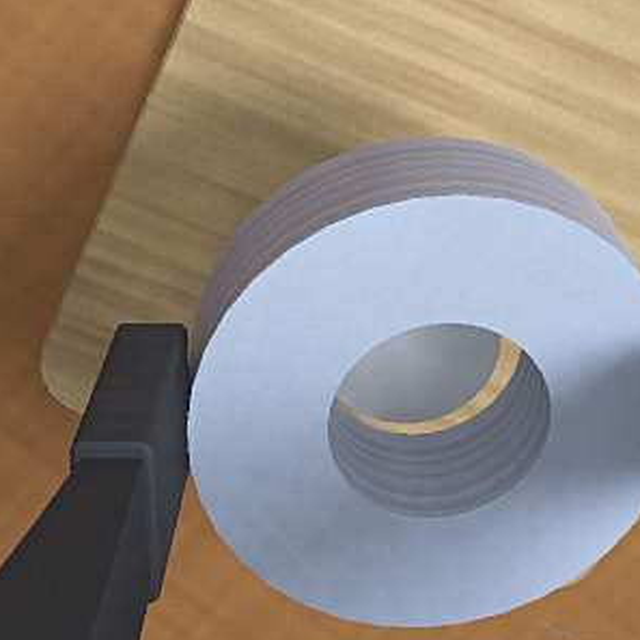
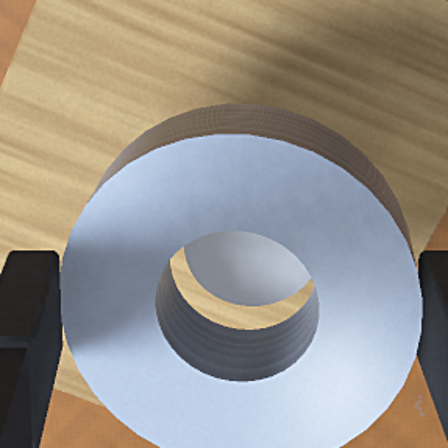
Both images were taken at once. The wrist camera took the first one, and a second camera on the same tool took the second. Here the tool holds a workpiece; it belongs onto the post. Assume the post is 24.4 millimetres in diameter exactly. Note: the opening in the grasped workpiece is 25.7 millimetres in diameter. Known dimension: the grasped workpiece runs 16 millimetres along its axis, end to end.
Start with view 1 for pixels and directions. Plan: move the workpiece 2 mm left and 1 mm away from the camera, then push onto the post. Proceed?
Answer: No. Swing the workpiece's tail end 7 deg left and 3 deg towards the camera, pivoting on its leading end. Then make that move, and push it straight on.
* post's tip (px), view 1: (405, 338)
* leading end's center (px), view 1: (420, 345)
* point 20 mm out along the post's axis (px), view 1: (408, 429)
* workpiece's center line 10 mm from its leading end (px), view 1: (433, 393)
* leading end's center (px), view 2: (243, 261)
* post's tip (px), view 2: (253, 244)
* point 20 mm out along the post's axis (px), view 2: (260, 308)
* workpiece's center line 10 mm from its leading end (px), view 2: (239, 289)
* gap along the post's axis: 4 mm
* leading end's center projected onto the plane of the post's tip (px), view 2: (243, 250)
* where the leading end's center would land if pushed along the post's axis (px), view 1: (420, 330)
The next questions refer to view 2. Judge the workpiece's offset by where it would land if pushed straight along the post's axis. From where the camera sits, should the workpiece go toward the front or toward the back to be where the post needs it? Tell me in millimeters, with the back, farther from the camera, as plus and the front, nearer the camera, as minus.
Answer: -1 mm
